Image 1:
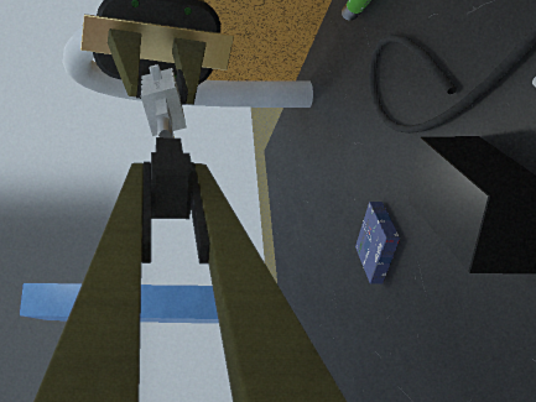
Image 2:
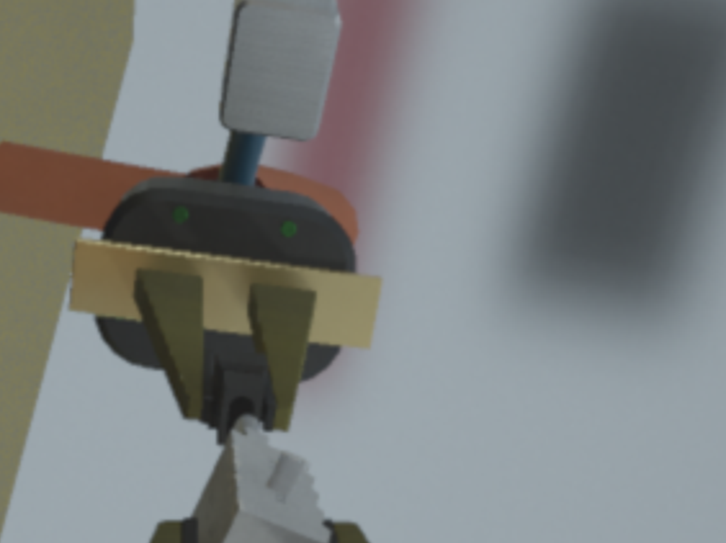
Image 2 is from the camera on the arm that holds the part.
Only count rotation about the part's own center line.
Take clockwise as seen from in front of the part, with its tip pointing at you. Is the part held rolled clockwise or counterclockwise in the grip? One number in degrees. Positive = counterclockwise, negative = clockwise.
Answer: +23.5
